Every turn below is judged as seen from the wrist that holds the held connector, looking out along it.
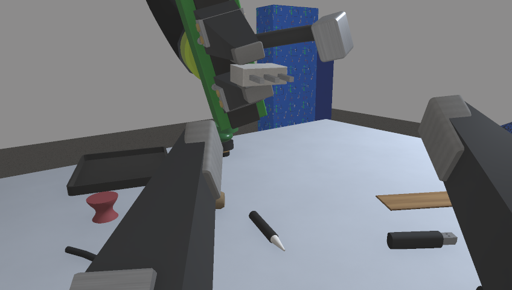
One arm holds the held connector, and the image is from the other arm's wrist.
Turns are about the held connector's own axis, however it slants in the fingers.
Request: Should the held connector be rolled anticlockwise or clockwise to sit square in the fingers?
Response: clockwise
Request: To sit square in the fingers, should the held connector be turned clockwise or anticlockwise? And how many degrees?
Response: 16° clockwise
